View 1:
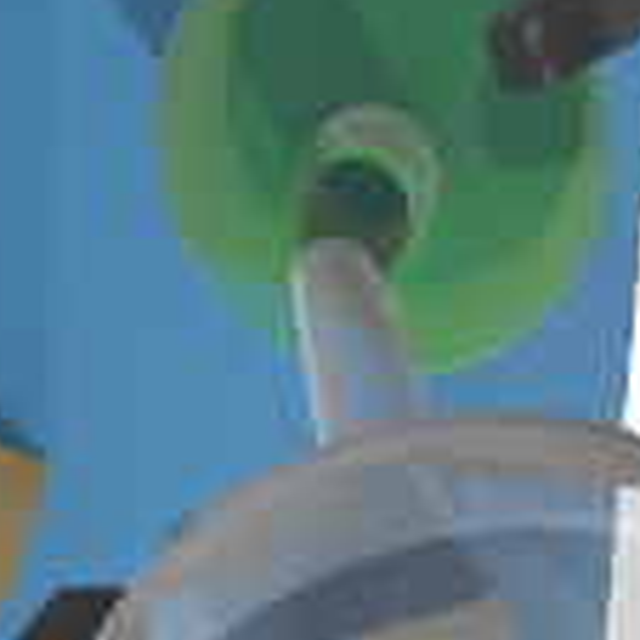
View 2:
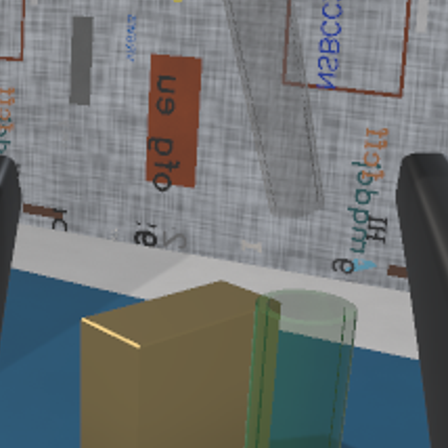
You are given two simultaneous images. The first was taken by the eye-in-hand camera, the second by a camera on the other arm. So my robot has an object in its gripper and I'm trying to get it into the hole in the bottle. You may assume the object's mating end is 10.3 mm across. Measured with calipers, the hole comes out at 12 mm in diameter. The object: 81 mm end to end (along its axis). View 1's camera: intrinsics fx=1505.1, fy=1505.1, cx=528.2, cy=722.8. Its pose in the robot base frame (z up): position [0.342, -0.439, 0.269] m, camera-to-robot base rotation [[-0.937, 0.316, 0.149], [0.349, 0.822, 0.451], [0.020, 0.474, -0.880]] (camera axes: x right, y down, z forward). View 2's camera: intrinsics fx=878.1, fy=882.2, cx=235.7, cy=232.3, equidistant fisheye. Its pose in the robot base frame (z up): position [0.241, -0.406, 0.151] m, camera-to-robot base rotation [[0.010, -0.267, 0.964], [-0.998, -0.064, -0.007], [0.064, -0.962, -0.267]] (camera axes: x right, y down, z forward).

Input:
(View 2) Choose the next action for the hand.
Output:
Tilt the object's tail end 14° right and 8° away from the camera, pivoting on its tip. Shift the object 3 mm right and 2 mm towards the camera. Then slide it straight in.
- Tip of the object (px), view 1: (333, 278)
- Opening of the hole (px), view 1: (353, 218)
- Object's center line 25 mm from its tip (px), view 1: (367, 400)
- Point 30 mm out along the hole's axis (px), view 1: (324, 280)
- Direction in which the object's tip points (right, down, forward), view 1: [-0.21, -0.63, 0.75]
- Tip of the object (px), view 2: (297, 207)
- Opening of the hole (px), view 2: (306, 306)
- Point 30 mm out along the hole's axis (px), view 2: (324, 107)
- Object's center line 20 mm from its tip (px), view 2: (273, 75)
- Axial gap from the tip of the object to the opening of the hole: 15 mm
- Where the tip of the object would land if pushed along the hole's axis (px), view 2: (289, 301)
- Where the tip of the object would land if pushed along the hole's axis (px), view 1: (346, 248)
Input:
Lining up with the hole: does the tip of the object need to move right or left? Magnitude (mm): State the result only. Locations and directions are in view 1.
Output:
1 mm right
